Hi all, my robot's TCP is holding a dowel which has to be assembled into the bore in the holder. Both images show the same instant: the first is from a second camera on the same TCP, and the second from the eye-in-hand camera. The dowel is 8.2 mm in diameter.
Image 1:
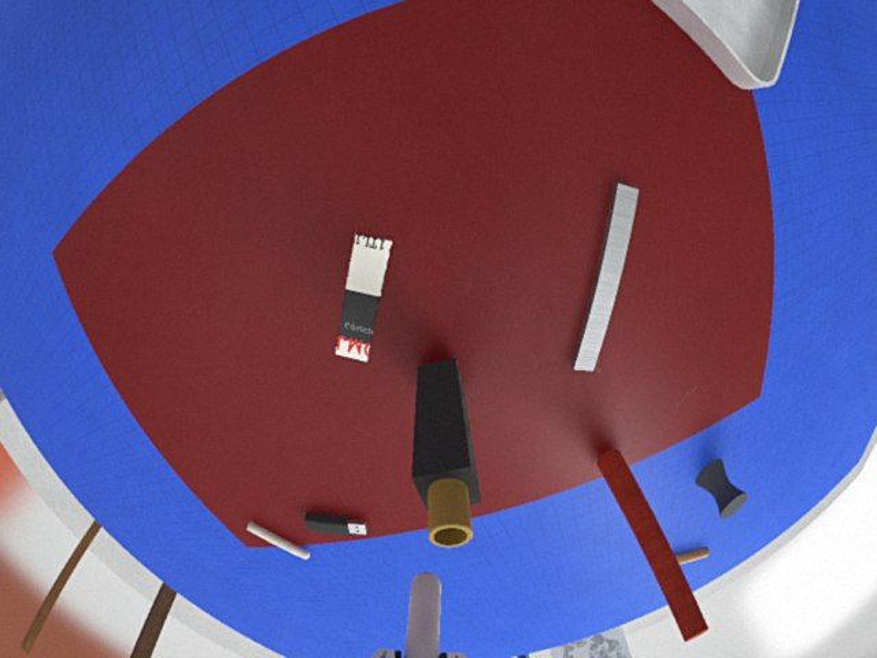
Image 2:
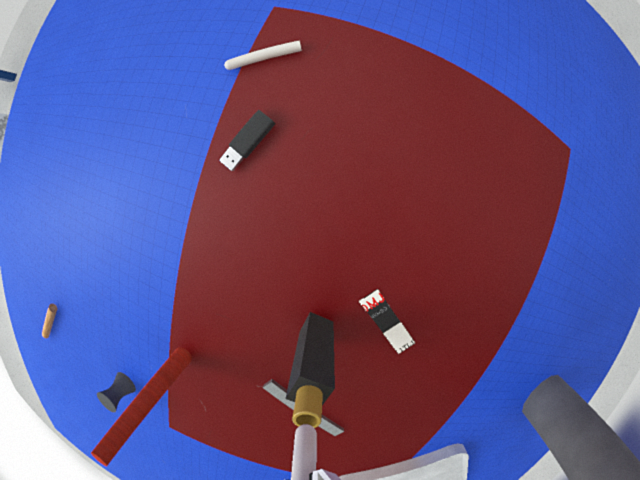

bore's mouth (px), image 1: (450, 536)
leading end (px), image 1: (426, 573)
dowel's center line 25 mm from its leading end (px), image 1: (421, 654)
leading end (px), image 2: (306, 426)
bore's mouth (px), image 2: (306, 421)
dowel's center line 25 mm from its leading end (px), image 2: (303, 477)
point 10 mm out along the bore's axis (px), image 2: (305, 437)
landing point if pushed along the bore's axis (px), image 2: (308, 409)
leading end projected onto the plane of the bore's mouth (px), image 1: (426, 545)

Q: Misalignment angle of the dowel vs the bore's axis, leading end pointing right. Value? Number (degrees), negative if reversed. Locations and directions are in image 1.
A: 3

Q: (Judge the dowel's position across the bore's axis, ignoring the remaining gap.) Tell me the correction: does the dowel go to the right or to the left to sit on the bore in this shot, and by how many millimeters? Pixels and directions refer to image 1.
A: To the right, 7 millimeters

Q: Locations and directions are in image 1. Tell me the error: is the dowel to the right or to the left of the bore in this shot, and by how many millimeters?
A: To the left, 7 millimeters

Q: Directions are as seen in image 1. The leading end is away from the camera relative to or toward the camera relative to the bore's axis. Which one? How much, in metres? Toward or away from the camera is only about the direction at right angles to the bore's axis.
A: away, 0.005 m

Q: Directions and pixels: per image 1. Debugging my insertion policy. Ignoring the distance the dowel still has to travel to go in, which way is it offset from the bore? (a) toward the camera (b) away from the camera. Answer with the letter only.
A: b

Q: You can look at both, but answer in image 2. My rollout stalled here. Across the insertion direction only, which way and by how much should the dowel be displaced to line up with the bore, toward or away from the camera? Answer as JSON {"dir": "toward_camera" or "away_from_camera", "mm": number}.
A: {"dir": "away_from_camera", "mm": 8}

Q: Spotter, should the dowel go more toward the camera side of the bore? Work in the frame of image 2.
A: No
